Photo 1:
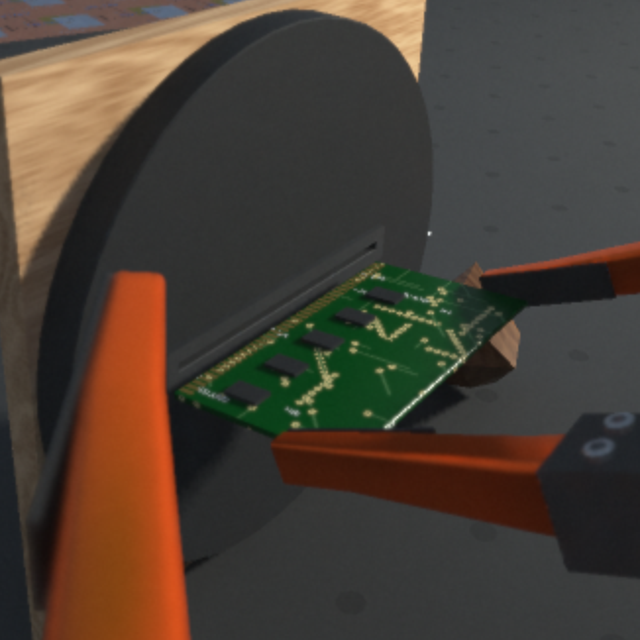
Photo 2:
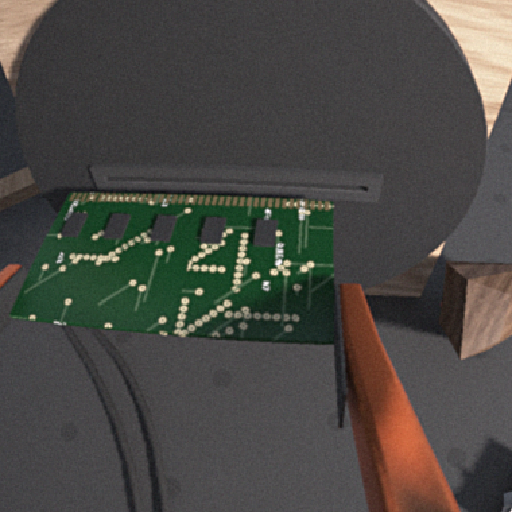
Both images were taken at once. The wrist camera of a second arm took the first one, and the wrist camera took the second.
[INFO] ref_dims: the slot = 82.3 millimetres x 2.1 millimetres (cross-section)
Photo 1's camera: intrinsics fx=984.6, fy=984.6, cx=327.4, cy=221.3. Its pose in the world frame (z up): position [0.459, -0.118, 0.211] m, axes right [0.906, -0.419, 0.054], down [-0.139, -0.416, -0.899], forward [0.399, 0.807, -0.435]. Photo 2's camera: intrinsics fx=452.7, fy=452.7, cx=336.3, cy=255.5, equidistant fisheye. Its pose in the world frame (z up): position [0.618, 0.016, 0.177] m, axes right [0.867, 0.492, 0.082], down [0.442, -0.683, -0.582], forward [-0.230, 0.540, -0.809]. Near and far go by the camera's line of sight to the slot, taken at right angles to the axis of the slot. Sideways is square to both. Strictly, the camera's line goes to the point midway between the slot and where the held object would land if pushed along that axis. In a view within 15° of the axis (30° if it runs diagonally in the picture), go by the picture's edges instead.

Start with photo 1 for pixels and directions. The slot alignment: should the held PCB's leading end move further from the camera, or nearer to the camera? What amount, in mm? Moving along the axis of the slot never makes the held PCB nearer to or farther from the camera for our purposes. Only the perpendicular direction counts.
8.3 mm further
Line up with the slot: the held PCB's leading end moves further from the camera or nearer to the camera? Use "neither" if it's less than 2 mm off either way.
further
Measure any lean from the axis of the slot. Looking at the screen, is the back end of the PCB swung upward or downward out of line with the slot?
upward
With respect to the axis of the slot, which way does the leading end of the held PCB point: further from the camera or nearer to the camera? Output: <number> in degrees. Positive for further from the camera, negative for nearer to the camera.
3.1
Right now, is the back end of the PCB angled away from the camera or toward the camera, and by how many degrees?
Toward the camera, 3.1 degrees
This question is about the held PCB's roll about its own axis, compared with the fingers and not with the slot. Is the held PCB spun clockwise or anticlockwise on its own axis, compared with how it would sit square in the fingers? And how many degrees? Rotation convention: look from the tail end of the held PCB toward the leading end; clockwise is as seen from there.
0.3 degrees clockwise
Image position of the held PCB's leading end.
(287, 321)
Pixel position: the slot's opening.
(289, 299)
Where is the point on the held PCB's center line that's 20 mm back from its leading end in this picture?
(353, 342)
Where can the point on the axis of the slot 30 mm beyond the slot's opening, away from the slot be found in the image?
(385, 340)
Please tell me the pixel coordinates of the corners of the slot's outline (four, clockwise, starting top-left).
(183, 361), (373, 244), (372, 250), (183, 368)
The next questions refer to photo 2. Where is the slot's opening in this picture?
(229, 182)
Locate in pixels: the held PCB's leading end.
(192, 196)
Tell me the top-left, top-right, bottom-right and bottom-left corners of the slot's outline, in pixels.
(108, 177), (362, 187), (361, 191), (110, 181)
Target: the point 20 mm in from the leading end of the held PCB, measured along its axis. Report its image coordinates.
(176, 247)
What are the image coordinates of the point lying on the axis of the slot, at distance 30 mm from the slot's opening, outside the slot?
(211, 265)
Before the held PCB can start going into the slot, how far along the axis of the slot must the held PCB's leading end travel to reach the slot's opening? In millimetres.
7.0 mm
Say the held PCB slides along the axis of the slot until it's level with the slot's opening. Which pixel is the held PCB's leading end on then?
(197, 179)
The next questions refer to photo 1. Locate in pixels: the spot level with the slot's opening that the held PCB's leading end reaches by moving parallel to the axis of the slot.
(265, 311)
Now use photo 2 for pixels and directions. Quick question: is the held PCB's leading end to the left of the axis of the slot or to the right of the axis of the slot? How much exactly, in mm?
9.6 mm left
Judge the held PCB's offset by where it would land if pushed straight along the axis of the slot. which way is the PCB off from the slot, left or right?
left
